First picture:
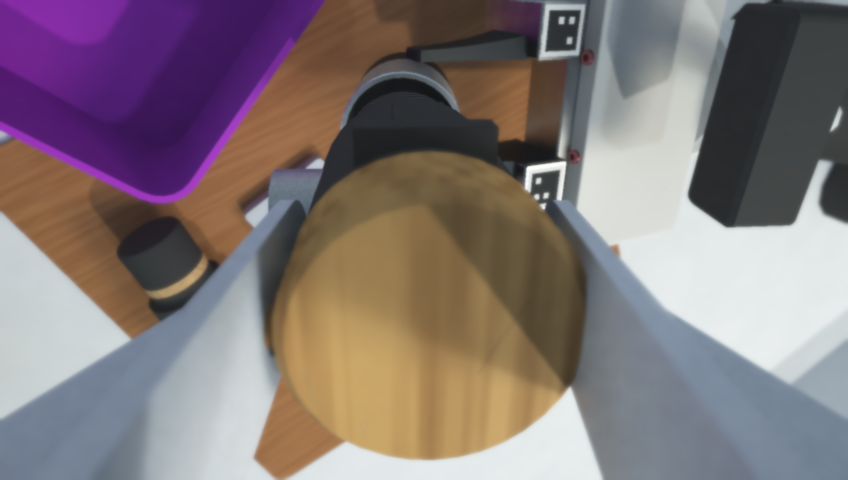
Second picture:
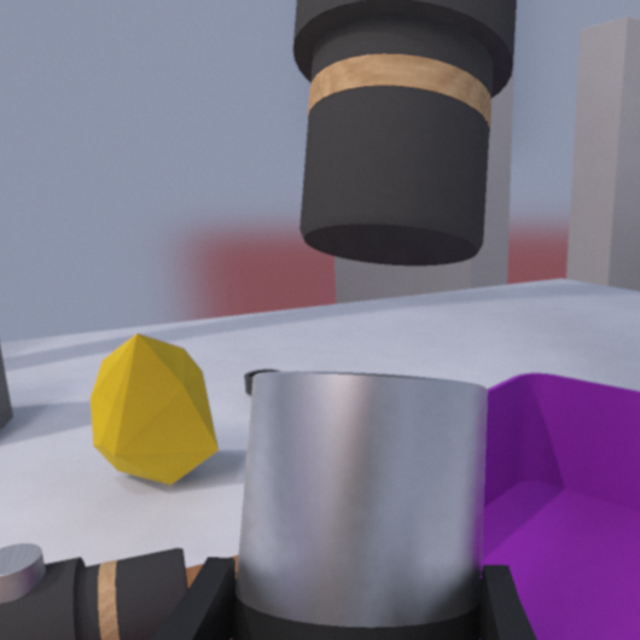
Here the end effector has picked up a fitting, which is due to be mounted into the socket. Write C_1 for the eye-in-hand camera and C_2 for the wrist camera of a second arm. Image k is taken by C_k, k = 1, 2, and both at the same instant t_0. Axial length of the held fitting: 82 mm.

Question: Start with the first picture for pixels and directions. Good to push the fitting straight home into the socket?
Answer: No. Tilt the fitting's tail end 3 degrees left, pivoting on its leading end. Shift the fitting 1.8 mm toward the bottom of the picture. Then guide it straight in.
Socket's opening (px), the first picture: (402, 135)
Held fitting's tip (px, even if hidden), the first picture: (403, 149)
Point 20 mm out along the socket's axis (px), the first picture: (400, 155)
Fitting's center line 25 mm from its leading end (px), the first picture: (409, 180)
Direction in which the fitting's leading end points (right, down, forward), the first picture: [-0.08, -0.40, 0.91]
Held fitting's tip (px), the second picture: (391, 247)
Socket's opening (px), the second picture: (371, 382)
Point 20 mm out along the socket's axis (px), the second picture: (379, 251)
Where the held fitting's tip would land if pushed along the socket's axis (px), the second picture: (383, 383)
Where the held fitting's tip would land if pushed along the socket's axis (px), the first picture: (404, 129)
